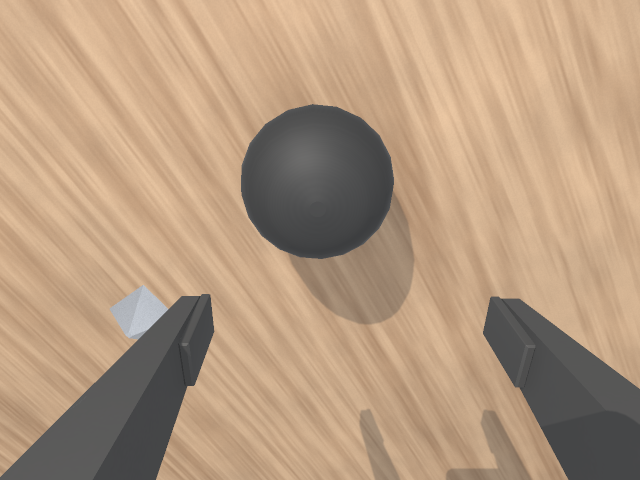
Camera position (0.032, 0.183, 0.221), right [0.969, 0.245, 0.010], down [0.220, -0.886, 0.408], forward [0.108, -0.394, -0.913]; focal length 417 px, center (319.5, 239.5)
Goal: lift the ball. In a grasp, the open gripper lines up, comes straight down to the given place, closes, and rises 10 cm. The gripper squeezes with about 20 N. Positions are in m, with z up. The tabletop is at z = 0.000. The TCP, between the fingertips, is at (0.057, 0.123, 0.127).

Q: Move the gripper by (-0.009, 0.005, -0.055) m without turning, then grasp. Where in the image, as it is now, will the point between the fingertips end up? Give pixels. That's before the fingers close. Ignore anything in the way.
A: (319, 216)

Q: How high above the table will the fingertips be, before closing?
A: 0.072 m

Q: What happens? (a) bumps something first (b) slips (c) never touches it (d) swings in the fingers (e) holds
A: c

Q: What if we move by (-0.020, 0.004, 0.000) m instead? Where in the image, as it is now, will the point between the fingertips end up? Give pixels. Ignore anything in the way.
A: (279, 285)

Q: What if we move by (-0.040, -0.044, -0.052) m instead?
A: (218, 309)

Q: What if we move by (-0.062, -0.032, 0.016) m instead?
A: (80, 406)

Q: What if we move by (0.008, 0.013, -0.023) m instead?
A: (381, 244)

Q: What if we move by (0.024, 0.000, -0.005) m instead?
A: (428, 321)

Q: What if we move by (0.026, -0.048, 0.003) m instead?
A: (387, 457)

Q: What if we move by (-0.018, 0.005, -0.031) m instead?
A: (295, 236)
